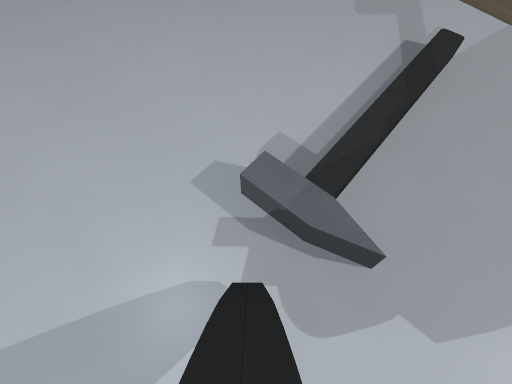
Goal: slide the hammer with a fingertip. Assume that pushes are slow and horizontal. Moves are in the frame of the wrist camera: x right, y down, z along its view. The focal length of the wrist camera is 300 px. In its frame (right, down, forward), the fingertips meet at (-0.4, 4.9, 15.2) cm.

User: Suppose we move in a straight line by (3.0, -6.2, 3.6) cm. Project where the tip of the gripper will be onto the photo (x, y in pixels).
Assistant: (296, 170)

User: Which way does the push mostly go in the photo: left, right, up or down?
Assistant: up

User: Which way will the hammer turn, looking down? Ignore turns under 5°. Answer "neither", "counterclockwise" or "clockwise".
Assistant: clockwise
